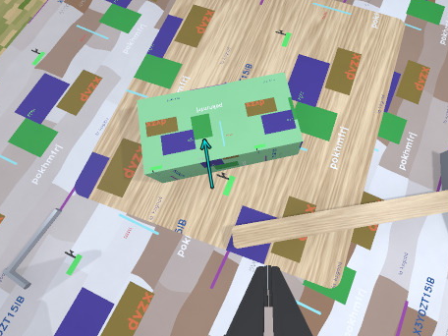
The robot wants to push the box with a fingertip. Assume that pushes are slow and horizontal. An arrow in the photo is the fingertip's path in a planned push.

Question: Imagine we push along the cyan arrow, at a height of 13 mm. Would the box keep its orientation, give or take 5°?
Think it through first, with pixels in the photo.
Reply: The push goes from (212, 187) to (204, 140).
In the photo, it goes mostly up.
The center of mass is at (222, 128). Projected to the push's height, it's at (223, 132).
The push's line passes left of the center of mass.
Pushing up, left of the center of mass, turns it clockwise.
Answer: No
